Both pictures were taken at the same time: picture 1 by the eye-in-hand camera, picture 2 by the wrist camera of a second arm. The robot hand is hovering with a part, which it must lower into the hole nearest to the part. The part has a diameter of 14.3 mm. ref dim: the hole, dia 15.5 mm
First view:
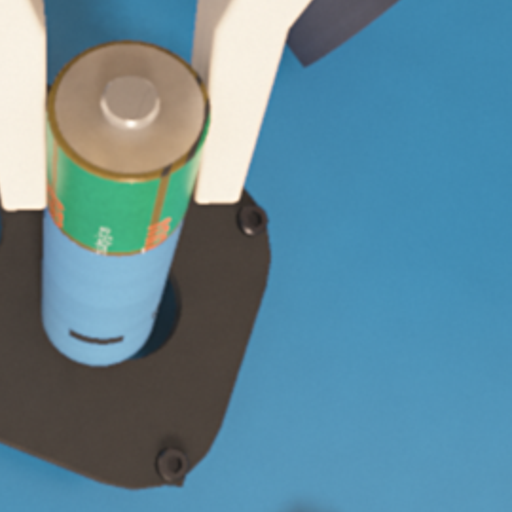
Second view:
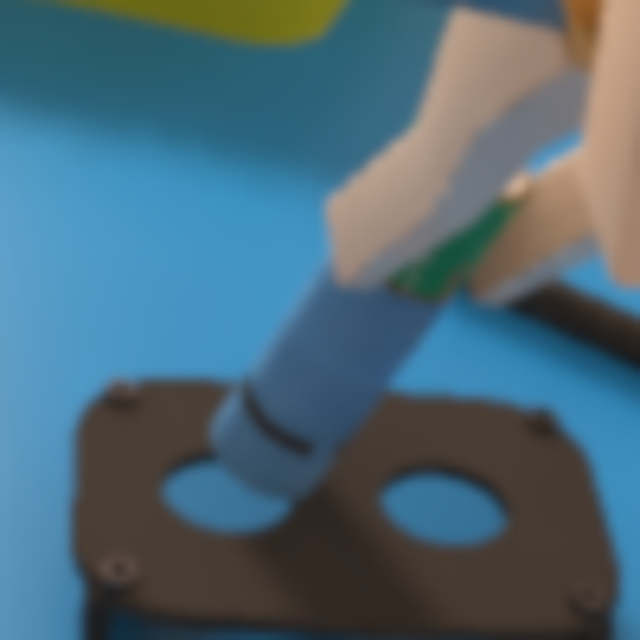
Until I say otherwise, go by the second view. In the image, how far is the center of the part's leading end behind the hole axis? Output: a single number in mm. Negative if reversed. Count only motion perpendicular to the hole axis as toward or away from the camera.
+4.3

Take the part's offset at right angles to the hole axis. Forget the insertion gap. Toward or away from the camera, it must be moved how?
Toward the camera

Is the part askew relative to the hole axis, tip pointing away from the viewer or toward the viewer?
away

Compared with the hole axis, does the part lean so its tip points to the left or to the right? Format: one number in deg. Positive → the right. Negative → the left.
-21

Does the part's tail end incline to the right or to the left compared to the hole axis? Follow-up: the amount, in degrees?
21° right

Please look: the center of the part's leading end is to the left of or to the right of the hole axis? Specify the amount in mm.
3.6 mm right

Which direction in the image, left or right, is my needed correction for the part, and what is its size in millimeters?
Left, 3.6 mm

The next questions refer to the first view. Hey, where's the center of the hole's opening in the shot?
(127, 300)

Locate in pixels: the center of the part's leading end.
(97, 313)

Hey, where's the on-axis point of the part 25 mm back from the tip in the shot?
(110, 230)

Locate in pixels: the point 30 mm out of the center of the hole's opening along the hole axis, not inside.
(232, 266)

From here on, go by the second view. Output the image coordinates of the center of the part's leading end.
(263, 455)

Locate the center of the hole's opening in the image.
(227, 490)

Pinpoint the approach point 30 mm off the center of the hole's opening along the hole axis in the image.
(255, 275)

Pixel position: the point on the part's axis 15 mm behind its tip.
(322, 372)

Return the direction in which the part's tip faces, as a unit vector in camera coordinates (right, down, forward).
[-0.40, 0.64, 0.65]

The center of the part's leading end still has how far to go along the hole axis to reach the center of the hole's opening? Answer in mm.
2.5 mm

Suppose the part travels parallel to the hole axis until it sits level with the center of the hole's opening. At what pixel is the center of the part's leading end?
(260, 472)

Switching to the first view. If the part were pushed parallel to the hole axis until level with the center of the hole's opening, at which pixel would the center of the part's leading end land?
(90, 315)

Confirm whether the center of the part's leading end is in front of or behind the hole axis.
in front

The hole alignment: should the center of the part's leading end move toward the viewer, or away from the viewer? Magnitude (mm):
5.6 mm away

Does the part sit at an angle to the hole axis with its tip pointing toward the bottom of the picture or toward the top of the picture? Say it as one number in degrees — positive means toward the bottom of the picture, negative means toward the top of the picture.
+19
